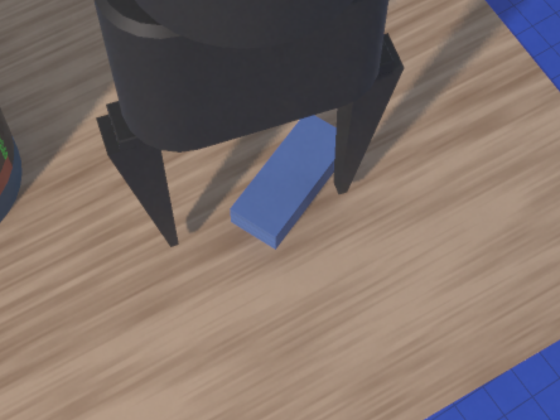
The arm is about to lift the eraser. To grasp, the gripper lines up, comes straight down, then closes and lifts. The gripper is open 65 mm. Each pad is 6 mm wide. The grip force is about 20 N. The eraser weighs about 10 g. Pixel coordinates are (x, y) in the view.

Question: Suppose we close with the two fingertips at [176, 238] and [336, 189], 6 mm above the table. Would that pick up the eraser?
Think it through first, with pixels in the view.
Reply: Way in: clear.
The fingers overlap it by 5 mm from their tips.
They only catch its edge, so the first finger pushes it aside.
Answer: No.
